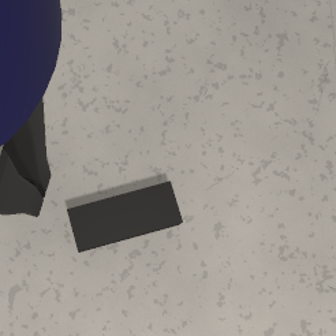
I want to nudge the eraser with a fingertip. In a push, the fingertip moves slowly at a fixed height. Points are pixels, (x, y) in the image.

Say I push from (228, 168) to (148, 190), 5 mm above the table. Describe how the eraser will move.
It slides, and turns counterclockwise by about 15° (seen from above).
